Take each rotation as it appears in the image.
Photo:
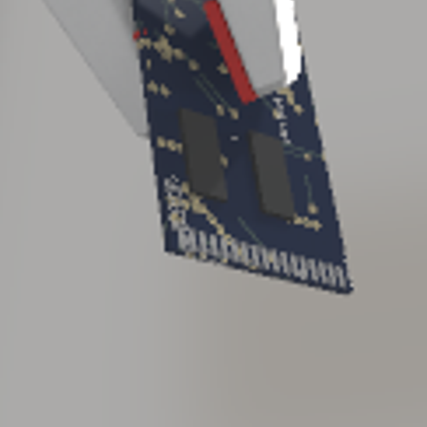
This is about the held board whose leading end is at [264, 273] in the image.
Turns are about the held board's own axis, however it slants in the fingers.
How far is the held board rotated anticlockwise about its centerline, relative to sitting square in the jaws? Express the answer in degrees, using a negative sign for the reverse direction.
27.5
